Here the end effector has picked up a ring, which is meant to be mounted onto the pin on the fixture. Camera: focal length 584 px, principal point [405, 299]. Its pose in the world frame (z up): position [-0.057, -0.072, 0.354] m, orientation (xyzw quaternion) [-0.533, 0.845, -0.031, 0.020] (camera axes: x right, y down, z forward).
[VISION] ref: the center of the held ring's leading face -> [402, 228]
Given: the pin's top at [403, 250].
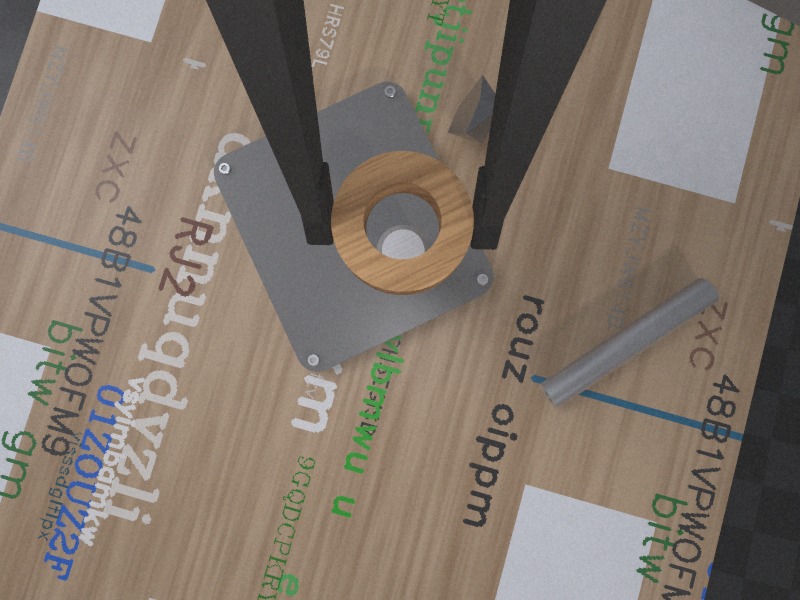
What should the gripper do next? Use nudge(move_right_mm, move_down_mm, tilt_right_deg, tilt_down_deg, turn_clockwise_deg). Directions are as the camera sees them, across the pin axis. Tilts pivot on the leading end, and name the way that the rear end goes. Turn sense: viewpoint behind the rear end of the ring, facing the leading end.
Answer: nudge(0.0, 0.9, 0, 0, 0)
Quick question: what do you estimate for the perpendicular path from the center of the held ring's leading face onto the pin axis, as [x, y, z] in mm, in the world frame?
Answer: [-0.8, 0.4, 0.0]
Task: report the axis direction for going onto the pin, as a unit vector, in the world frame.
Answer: [0.00, 0.00, -1.00]
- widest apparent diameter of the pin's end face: 42 px
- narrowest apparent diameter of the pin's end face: 42 px
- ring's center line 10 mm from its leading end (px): [402, 221]
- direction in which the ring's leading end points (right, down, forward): [0.00, 0.08, 1.00]
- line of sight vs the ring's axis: 11.4°
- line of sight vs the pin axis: 9.1°
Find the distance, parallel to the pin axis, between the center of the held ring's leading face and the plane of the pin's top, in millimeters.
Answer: Hard to tell when looking along the axis: roughly 19 to 41 mm. A side view would settle it.
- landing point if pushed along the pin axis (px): [403, 247]
